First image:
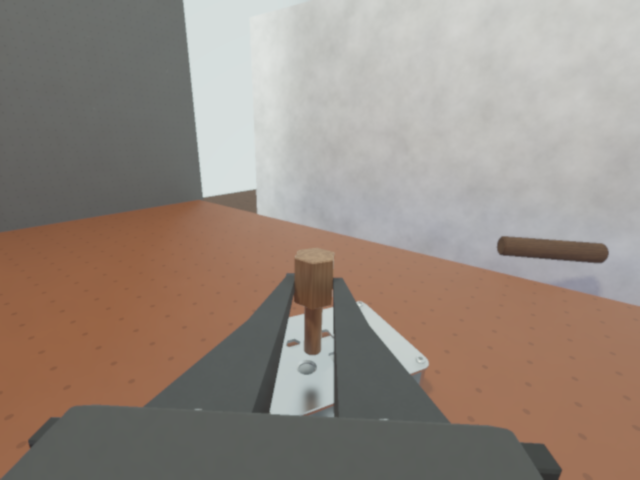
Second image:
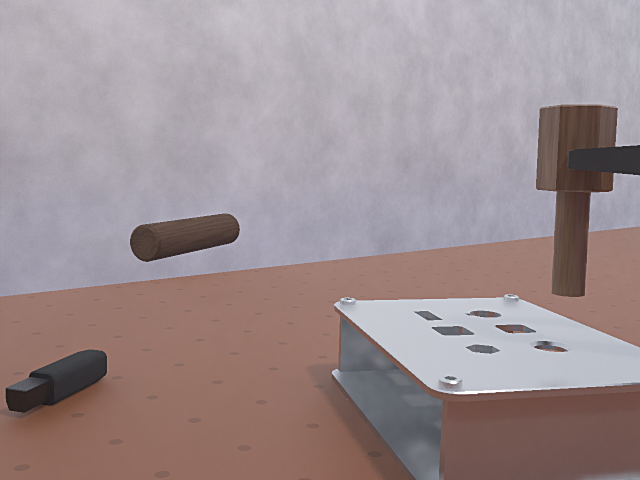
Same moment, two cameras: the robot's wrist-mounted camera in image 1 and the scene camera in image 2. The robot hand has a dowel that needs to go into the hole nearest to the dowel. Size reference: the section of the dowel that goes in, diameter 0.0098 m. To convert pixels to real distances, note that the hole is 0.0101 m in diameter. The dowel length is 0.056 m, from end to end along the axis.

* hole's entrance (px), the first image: (306, 367)
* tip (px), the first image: (312, 349)
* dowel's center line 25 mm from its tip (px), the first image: (313, 309)
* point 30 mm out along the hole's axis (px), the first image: (307, 323)
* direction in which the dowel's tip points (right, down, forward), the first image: [-0.03, 0.95, 0.31]
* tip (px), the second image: (567, 293)
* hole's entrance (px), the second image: (550, 346)
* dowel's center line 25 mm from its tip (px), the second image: (572, 211)
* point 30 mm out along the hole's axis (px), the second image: (557, 248)
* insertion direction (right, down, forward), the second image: [-0.03, 0.99, 0.12]
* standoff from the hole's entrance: 16 mm
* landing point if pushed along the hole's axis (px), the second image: (564, 344)
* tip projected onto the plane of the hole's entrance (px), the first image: (311, 372)
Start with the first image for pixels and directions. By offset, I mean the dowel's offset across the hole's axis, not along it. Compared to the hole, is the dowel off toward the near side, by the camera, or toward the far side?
Toward the near side, 4 mm.
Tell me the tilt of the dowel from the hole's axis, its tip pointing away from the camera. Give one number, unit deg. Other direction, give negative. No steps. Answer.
-1
